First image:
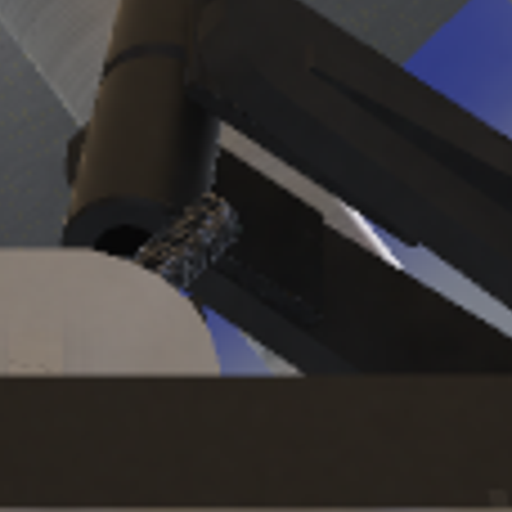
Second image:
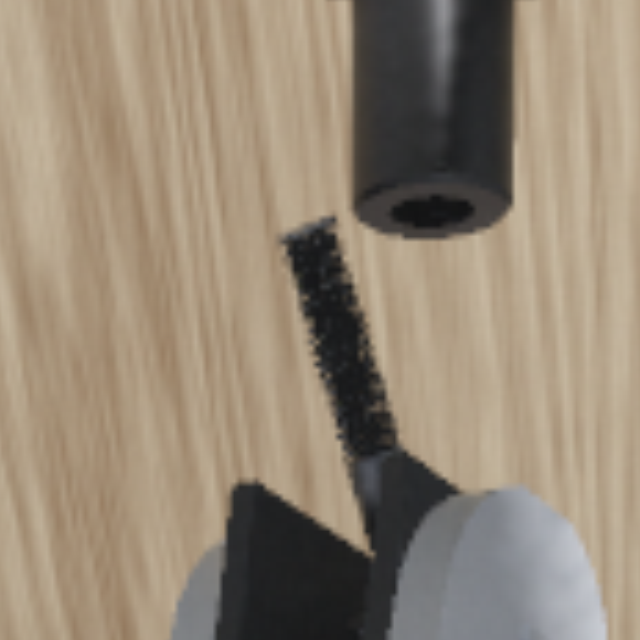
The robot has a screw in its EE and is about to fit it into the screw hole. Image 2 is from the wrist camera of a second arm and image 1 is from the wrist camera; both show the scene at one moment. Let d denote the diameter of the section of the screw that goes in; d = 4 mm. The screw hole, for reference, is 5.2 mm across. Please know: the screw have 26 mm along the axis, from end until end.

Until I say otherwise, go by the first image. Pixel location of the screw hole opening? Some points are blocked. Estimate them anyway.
(129, 253)

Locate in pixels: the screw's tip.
(217, 218)

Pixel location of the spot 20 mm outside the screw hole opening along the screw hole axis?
(88, 454)

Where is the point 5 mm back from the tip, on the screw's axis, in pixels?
(174, 257)

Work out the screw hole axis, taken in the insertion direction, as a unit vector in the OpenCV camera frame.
[0.16, -0.71, 0.69]

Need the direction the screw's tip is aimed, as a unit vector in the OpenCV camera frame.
[0.63, -0.58, 0.52]

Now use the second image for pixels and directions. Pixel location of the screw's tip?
(305, 225)

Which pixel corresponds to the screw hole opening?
(432, 212)

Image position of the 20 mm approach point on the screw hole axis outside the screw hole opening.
(431, 551)

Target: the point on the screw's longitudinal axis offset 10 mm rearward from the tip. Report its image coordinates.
(356, 394)

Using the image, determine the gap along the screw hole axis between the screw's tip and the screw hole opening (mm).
1

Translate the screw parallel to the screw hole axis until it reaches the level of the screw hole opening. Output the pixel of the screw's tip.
(305, 201)

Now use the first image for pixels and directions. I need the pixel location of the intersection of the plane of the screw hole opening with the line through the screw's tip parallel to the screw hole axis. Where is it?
(219, 205)

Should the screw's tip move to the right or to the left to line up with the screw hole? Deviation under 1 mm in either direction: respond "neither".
left

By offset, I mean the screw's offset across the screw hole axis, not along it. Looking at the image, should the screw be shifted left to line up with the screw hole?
Yes

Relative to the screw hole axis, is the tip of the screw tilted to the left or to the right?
right

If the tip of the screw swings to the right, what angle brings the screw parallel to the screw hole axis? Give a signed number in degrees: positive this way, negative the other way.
-29

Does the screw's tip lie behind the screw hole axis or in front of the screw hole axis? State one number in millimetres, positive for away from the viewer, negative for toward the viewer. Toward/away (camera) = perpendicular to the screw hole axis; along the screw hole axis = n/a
-6

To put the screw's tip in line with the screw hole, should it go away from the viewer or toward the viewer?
away
